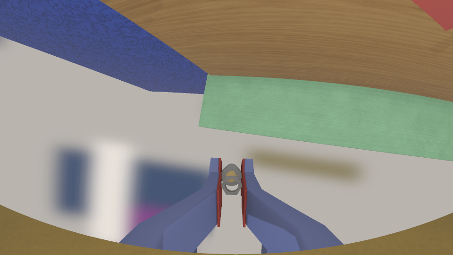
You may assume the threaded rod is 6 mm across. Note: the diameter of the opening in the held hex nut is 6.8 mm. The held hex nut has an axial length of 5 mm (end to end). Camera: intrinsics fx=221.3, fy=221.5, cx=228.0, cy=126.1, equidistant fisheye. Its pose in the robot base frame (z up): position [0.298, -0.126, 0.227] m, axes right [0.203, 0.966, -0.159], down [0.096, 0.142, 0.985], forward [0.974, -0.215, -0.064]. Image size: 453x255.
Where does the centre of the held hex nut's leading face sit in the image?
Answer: x=232, y=184
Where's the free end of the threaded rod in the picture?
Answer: x=231, y=176
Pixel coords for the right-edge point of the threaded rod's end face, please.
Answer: x=236, y=176
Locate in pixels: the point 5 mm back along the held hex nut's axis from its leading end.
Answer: x=231, y=185
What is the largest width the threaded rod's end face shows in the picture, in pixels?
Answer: 10 px
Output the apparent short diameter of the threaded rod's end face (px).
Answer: 10 px
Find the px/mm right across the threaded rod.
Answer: 1.8
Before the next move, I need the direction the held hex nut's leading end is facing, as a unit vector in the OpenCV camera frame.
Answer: [0.07, 0.13, 0.99]
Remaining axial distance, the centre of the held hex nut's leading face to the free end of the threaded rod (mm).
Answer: Hard to tell when looking along the axis: roughly 0 to 11 mm. A look from the side would help.
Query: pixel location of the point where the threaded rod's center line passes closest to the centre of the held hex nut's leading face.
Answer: x=231, y=177
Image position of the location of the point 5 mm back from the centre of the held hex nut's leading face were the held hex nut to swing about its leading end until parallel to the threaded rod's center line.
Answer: x=232, y=185
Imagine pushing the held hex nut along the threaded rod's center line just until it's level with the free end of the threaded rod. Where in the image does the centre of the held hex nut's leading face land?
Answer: x=232, y=183
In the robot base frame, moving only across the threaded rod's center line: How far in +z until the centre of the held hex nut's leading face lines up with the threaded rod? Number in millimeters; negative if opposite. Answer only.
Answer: -3.7
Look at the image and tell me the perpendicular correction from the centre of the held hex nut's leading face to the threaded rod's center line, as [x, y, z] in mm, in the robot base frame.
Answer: [0.1, -1.1, -3.7]
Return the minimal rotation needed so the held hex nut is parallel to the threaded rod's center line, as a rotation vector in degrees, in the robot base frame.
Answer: [0, -2, -3]
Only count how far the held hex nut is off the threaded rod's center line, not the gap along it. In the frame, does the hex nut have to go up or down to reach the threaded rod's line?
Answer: It has to go up in the frame.
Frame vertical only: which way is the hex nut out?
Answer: Toward the bottom
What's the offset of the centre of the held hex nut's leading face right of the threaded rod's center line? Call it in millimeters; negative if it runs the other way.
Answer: +0.5
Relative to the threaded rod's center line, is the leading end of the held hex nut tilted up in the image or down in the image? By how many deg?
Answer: Up, 2°
